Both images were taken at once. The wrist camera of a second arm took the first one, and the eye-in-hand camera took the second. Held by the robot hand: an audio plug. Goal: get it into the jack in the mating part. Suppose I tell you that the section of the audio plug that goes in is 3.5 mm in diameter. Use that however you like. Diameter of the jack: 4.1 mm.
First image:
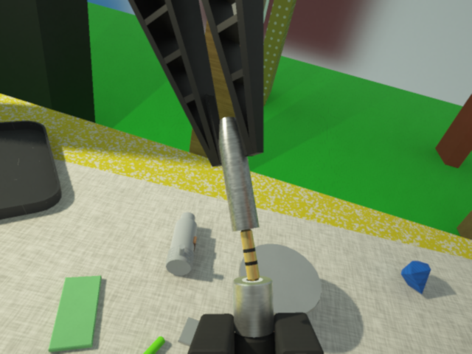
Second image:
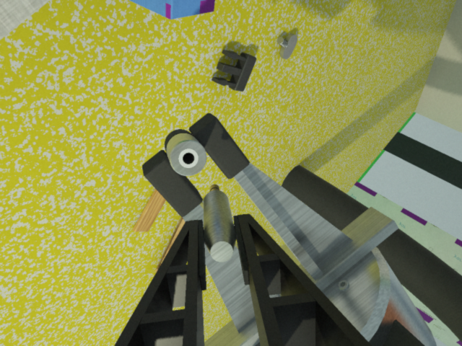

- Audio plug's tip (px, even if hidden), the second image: (214, 188)
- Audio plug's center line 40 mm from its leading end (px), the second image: (220, 238)
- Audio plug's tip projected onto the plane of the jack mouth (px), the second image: (212, 186)
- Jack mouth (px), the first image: (252, 279)
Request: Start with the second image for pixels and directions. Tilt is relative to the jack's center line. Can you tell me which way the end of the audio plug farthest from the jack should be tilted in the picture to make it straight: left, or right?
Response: Right
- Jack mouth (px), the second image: (188, 158)
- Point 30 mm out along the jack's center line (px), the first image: (249, 185)
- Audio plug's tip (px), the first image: (254, 280)
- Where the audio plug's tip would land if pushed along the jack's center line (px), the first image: (254, 291)
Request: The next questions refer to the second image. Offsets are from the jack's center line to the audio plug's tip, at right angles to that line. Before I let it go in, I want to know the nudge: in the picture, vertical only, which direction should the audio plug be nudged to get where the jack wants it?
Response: Up
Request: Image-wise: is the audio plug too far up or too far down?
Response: Too far down
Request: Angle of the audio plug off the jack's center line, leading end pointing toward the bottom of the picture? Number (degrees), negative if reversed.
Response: -0.3
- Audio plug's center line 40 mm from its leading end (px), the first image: (231, 142)
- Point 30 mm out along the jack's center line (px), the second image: (203, 182)
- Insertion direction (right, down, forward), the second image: [-0.24, -0.25, 0.94]
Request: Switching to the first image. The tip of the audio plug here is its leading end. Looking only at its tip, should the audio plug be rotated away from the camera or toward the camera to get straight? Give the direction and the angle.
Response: Away from the camera, 5.3°
